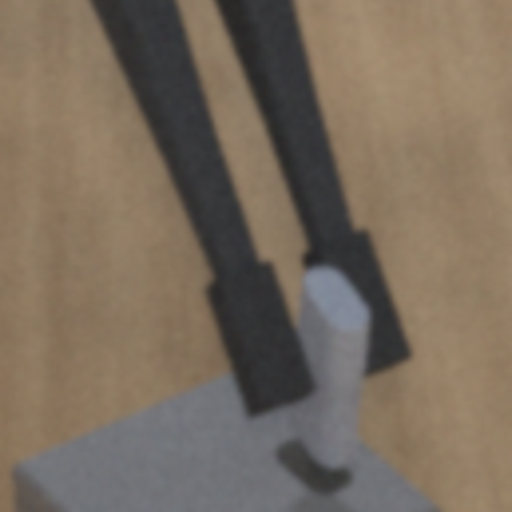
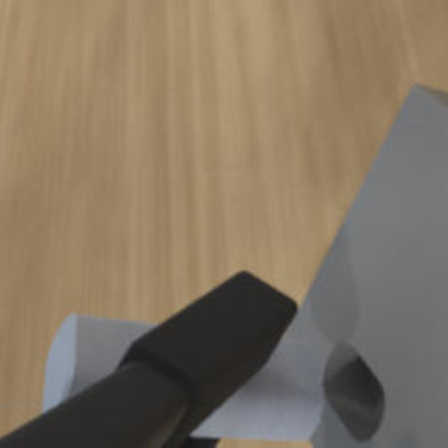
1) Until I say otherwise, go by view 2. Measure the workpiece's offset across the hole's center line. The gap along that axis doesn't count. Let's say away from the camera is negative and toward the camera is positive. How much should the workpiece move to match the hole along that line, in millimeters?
+2 mm
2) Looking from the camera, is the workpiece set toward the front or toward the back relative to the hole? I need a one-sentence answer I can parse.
It is set toward the back.
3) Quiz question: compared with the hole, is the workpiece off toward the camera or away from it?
Away from it
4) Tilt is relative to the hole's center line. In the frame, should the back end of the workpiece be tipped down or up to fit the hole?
down
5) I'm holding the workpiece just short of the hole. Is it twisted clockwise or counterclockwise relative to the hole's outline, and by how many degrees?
Clockwise, 6 degrees.
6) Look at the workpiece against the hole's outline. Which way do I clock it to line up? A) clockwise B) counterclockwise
B
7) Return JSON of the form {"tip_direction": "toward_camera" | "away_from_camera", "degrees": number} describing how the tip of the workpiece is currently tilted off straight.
{"tip_direction": "toward_camera", "degrees": 9}
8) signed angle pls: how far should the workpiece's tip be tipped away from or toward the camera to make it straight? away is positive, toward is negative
+9°
